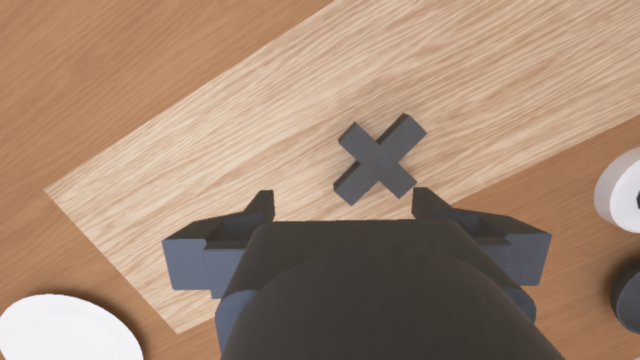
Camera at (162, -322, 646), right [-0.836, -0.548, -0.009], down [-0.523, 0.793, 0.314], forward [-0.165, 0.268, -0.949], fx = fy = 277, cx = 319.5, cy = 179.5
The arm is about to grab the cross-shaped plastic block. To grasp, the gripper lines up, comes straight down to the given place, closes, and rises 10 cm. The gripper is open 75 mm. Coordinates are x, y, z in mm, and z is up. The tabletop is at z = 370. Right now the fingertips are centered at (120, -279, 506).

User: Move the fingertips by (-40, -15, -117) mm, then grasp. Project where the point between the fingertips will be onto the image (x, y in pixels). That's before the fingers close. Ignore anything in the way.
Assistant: (378, 163)

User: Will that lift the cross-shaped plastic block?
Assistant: Yes

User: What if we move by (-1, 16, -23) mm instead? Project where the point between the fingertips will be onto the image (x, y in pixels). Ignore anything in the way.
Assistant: (327, 208)

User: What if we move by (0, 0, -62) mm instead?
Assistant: (337, 169)

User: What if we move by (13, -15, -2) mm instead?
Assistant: (338, 166)
